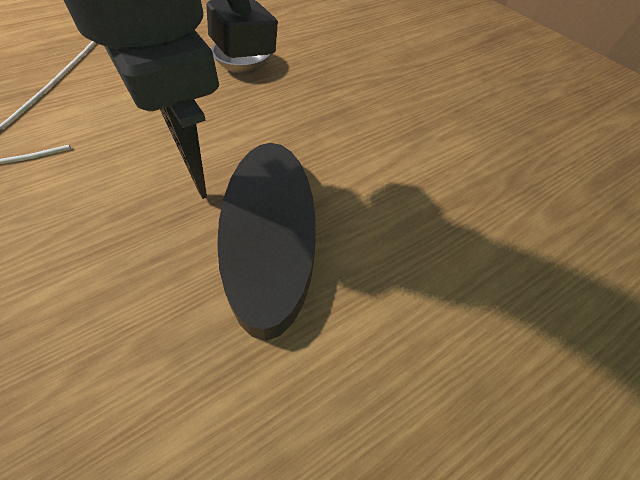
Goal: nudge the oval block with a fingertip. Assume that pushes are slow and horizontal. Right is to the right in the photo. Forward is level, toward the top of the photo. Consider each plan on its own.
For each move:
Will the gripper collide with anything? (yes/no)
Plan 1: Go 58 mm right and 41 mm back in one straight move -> yes
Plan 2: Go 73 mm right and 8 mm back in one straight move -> yes
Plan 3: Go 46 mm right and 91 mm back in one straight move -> yes
